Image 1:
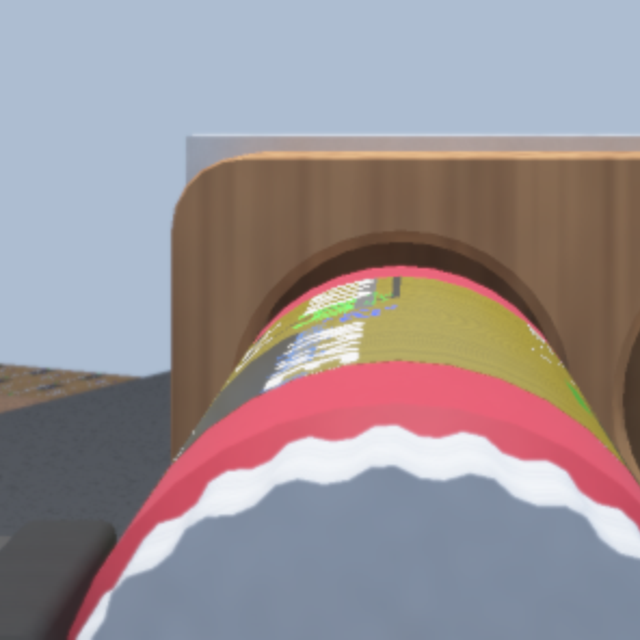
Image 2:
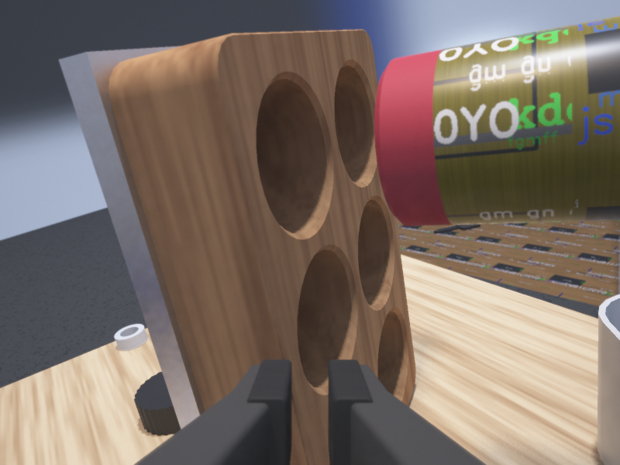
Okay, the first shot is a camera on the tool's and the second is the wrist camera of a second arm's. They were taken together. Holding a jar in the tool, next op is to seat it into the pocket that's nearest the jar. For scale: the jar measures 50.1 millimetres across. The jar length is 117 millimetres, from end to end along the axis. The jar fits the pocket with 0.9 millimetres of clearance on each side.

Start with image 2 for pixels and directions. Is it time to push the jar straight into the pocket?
Yes. It's lined up and straight, so guide it straight in.
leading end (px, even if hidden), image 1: (400, 444)
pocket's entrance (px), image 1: (400, 402)
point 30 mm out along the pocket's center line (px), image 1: (401, 442)
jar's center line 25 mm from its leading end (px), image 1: (400, 487)
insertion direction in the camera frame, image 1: [0.00, 0.00, 1.00]
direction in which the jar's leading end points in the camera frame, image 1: [0.00, 0.00, 1.00]
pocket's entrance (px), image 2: (300, 157)
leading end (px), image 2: (398, 144)
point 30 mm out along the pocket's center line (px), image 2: (386, 148)
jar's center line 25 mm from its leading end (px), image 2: (484, 135)
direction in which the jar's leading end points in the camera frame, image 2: [-0.90, 0.02, 0.44]
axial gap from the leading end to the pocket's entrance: 34.0 mm
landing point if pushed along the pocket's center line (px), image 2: (300, 155)
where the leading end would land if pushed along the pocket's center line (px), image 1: (400, 399)
